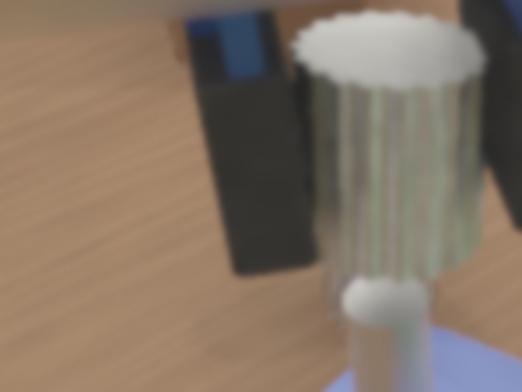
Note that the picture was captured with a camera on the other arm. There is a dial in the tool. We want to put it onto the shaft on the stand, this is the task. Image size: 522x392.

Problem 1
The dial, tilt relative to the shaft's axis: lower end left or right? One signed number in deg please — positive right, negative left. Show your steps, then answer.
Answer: Lower end at (391, 235)
10 mm back along its center line: (391, 136)
If it were straight, that would be at (383, 145)
The difference has a component of 9.6 px right
At about 11.41 px/mm, that's 9.6 / 11.41 = 0.8 mm
Its top leans asin(0.8 / 10) = 5° that way, so its lower end points left
So: -5

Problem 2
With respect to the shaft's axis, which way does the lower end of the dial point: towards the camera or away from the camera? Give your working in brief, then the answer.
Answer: If it were straight, the dial would be seen about 52° from end-on
It's seen about 61° from end-on
Its top leans 61 - 52 = 9° away from the camera, so its lower end points towards the camera
So: Towards
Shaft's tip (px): (385, 298)
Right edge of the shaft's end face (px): (428, 295)
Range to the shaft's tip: 13.9 cm
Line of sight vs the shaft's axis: 49 deg

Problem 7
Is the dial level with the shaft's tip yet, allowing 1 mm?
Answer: No
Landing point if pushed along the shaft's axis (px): (396, 290)
